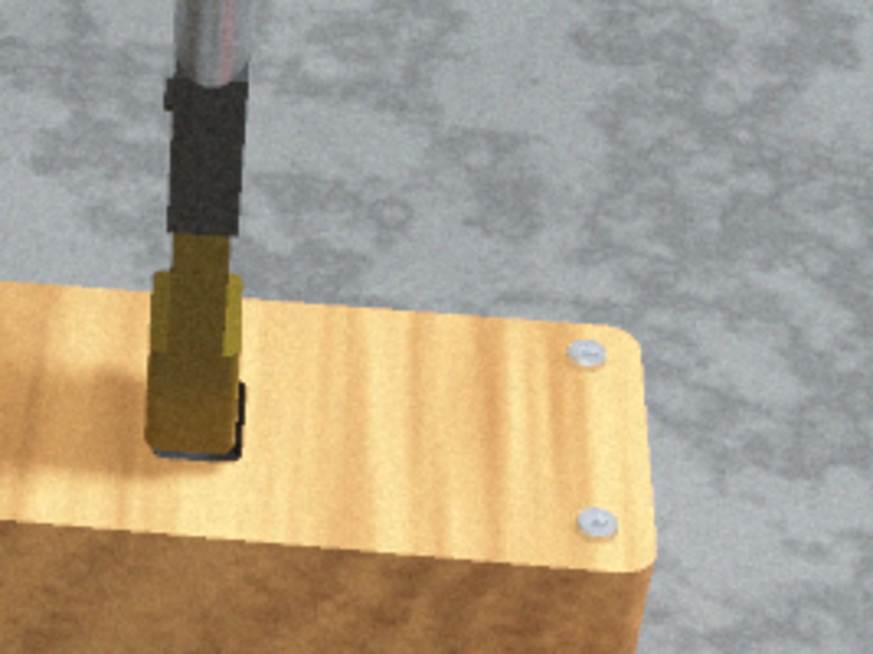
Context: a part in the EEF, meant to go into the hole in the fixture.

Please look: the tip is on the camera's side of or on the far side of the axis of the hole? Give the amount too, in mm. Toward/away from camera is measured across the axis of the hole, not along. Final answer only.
camera's side, 2 mm
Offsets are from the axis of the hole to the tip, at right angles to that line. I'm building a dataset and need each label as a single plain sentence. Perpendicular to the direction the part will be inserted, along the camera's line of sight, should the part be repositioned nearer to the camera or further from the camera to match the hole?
It should be repositioned further from the camera.
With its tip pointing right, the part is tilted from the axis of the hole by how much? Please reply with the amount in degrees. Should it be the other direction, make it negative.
-0.1
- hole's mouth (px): (199, 417)
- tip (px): (190, 411)
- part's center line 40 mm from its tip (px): (209, 88)
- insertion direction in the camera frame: [0.04, 0.76, 0.64]
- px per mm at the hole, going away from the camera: 6.8
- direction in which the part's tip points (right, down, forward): [0.04, 0.76, 0.64]
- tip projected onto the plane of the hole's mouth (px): (189, 432)
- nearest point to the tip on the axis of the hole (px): (200, 396)
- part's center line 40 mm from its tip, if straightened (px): (208, 88)
